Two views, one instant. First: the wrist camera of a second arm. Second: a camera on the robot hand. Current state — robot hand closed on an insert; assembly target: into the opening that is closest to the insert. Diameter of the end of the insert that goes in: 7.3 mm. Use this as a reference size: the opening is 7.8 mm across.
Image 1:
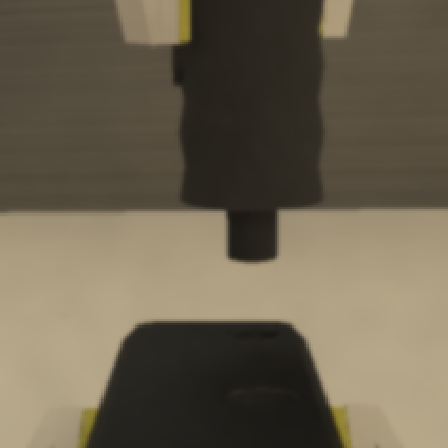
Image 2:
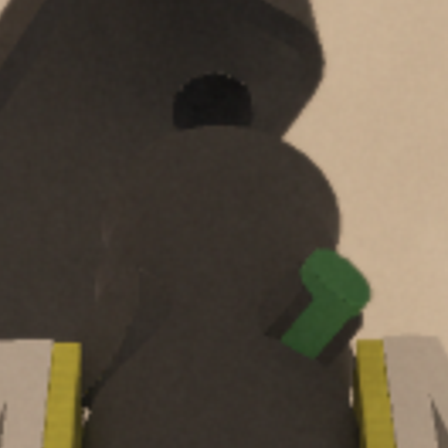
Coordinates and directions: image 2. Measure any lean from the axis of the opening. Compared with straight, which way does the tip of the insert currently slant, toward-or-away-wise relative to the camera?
Toward the camera

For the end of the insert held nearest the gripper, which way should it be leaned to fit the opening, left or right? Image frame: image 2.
right

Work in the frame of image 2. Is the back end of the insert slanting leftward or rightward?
It slants leftward.
